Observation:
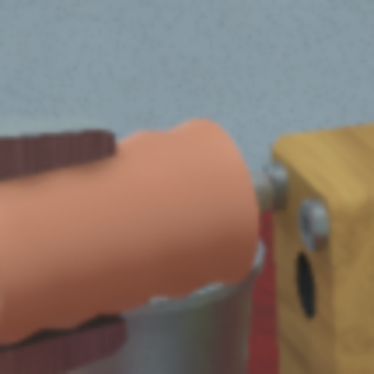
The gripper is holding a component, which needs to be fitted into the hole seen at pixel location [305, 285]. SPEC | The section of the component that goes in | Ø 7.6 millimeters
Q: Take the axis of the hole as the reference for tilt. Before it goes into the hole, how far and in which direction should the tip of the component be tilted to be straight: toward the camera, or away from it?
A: 15° toward the camera

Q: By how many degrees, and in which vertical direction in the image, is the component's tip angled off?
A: 5° up

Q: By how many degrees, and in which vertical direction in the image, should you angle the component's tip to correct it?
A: 5° down

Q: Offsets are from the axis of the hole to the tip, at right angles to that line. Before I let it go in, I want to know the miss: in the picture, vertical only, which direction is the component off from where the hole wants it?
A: Up
